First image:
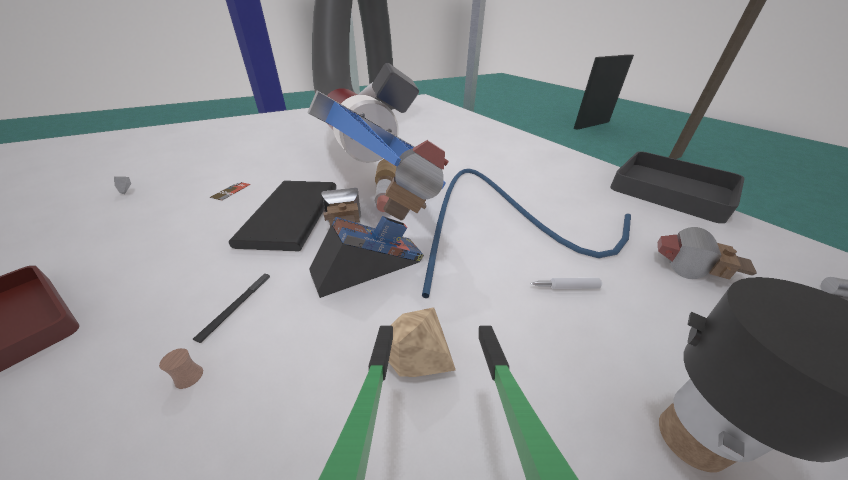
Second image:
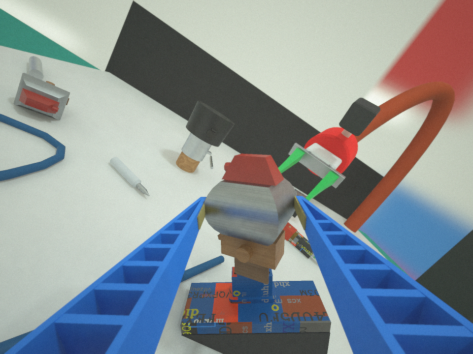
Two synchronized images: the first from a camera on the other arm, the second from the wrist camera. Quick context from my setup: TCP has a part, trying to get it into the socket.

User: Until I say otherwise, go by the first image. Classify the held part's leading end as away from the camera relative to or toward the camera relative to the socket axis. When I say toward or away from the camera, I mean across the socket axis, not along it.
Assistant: Away
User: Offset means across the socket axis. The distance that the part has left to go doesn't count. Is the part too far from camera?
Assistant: Yes
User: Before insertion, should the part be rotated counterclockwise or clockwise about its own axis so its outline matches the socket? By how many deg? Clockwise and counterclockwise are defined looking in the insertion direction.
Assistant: Counterclockwise, 28°
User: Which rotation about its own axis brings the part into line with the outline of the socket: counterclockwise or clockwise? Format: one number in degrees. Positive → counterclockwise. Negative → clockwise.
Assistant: +28
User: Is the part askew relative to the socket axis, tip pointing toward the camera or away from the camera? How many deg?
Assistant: Away, 4°
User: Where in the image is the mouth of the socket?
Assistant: (395, 221)
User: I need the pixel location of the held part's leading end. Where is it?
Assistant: (393, 215)
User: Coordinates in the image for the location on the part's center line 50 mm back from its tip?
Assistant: (425, 163)
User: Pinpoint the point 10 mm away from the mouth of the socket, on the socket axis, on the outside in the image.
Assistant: (401, 211)
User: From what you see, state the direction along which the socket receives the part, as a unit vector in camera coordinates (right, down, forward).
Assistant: [-0.50, 0.82, 0.27]
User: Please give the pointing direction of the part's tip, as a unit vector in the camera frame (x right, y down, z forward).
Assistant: [-0.53, 0.78, 0.34]
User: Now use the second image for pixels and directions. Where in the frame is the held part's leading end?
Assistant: (252, 276)
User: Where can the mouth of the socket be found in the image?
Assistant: (251, 270)
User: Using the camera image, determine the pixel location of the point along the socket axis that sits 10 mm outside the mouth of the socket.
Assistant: (251, 256)
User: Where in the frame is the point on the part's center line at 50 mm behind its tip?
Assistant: (252, 187)
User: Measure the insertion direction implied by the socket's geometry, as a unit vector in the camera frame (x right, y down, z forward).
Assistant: [0.03, 0.95, 0.31]
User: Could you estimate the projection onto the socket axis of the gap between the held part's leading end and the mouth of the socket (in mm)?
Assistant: 2 mm
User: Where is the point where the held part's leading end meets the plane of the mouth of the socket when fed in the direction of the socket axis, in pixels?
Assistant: (252, 279)
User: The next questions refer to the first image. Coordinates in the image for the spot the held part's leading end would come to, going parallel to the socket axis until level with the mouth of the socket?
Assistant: (391, 217)
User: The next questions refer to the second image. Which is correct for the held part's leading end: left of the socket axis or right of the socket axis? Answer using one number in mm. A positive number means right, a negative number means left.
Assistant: 0
